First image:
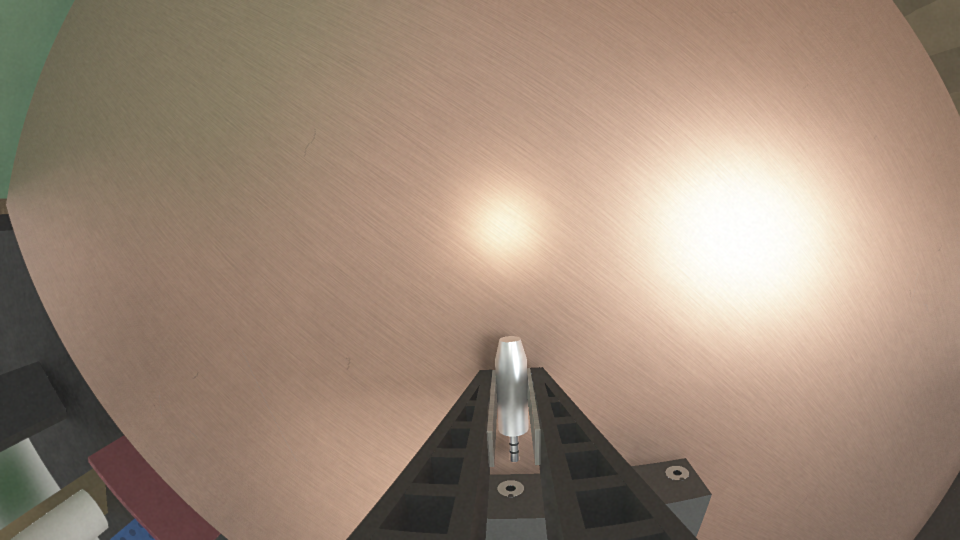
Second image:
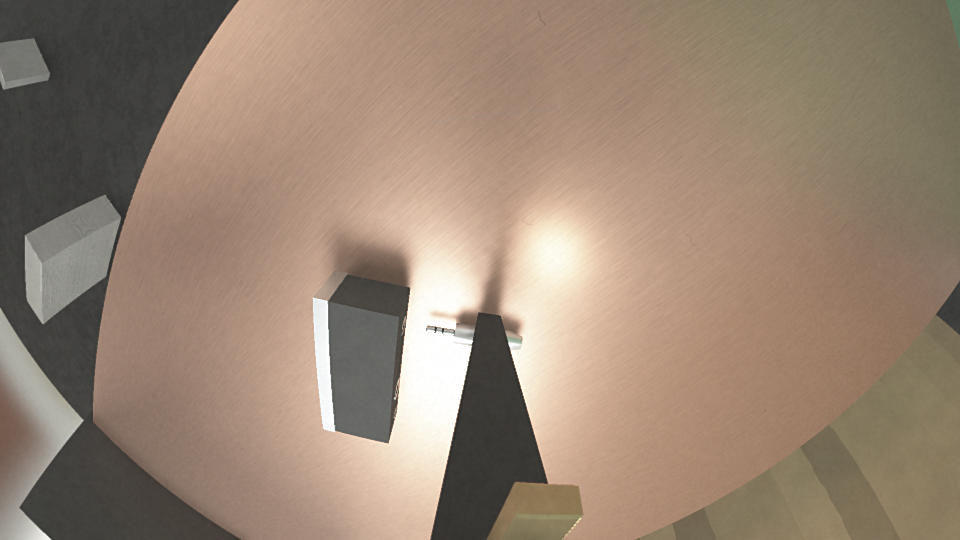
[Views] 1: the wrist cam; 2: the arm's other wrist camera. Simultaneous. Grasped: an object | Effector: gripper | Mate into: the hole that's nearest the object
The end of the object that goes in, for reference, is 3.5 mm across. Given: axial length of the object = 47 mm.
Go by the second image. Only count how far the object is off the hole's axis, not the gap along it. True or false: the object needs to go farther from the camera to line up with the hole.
False

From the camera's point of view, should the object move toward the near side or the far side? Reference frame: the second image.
Toward the near side.

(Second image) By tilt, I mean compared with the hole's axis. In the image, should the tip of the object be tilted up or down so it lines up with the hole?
up

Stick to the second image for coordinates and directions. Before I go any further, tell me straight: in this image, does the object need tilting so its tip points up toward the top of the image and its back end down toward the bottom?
Yes

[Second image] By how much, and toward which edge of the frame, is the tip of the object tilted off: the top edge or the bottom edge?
2° toward the bottom edge

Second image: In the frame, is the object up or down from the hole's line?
It's up from the line in the frame.

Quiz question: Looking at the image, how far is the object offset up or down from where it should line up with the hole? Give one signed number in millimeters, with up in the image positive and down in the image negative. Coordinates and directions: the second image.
+1 mm
